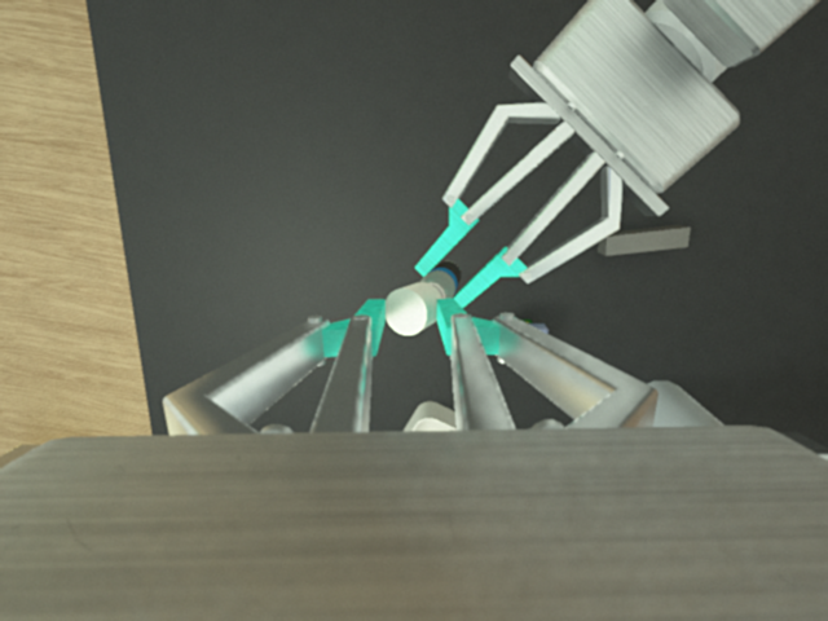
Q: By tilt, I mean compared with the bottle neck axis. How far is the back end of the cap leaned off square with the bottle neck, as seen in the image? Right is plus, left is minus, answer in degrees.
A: -16°
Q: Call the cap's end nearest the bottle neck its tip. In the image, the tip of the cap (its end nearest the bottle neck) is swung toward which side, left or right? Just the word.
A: right
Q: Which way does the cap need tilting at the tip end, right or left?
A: Left
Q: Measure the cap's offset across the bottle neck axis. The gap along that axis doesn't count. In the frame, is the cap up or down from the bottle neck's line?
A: It's up from the line in the frame.
